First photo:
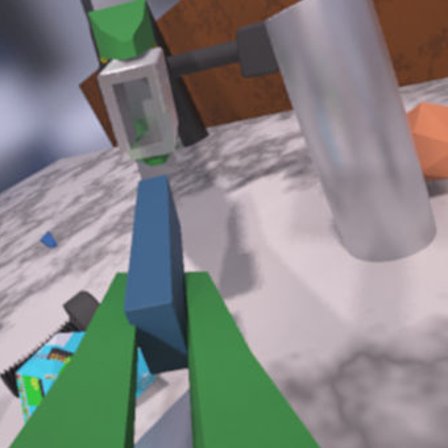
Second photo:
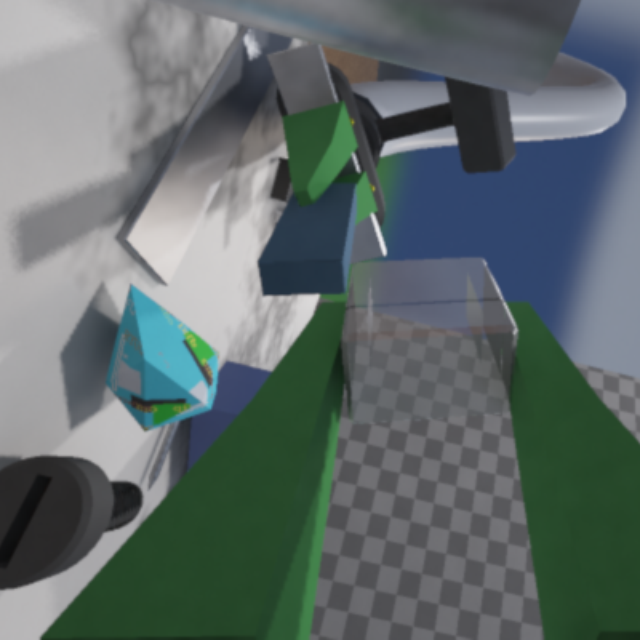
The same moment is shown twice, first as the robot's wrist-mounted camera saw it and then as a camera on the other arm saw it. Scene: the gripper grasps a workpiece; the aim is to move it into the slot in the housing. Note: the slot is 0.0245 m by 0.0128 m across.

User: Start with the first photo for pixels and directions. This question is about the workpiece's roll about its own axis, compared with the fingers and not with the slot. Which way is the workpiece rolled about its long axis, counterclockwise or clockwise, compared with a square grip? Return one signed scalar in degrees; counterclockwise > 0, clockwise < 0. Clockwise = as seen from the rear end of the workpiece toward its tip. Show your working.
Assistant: Across its tip, its midline runs from [146, 206] to [174, 200]
Square in the fingers, that would run from [145, 203] to [174, 203]
So it's rolled about 14° counterclockwise
So: 14

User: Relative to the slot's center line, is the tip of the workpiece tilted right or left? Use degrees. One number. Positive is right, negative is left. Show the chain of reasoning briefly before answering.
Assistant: Tip at [160, 203]
50 mm back along its center line: [160, 292]
If it were straight, that would be at [148, 294]
The difference has a component of 10.6 px right
At about 3.72 px/mm, that's 10.6 / 3.72 = 2.8 mm
Its rear end leans asin(2.8 / 50) = 3° that way, so its tip points left
So: -3

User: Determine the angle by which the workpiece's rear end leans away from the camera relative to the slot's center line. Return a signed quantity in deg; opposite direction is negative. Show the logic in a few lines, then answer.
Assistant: Tip at [160, 203]
50 mm back along its center line: [160, 292]
If it were straight, that would be at [148, 294]
The difference has a component of 3.9 px toward the camera
At about 2.81 px/mm, that's 3.9 / 2.81 = 1.4 mm
Its rear end leans asin(1.4 / 50) = 2° that way, so its tip points away from the camera
So: -2

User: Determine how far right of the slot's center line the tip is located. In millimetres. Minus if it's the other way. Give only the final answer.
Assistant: 14.6

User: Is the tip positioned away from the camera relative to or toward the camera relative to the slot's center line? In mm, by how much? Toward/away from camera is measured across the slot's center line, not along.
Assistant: Away, 27.6 mm

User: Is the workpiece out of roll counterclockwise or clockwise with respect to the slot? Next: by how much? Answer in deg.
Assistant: Counterclockwise, 1 degree
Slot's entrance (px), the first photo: [138, 115]
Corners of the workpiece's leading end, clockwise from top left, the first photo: [138, 180], [167, 173], [180, 225], [154, 231]
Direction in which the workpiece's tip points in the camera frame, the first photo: [-0.02, -0.52, 0.85]
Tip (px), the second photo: [302, 278]
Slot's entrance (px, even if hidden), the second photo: [419, 297]
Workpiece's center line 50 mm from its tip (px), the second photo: [323, 211]
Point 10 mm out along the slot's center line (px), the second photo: [417, 279]
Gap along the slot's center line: 11.1 mm
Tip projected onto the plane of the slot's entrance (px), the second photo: [295, 298]
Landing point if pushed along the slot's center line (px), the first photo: [161, 190]

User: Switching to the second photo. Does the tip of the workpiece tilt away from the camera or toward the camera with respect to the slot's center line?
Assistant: Away
